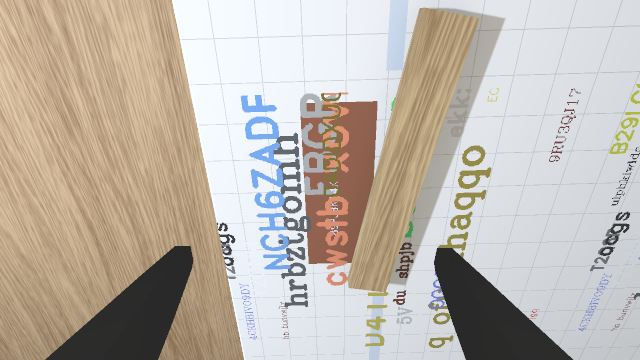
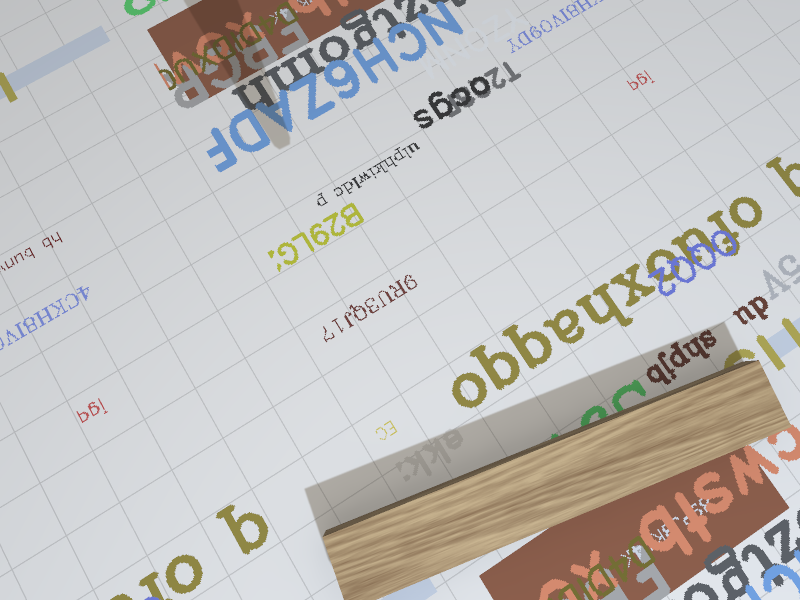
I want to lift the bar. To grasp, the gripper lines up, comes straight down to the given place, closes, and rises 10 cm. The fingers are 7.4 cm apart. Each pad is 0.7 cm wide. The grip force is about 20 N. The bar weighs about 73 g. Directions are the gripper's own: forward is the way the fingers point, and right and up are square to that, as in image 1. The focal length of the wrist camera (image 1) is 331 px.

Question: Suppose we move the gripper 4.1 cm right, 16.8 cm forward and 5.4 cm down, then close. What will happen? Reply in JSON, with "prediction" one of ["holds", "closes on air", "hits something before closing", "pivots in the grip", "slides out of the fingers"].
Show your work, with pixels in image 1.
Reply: Open fingertips: [319, 174] and [408, 175]
Their height above the table: 0.5 cm
Way in: a finger hits the bar at [411, 176].
Answer: {"prediction": "hits something before closing"}
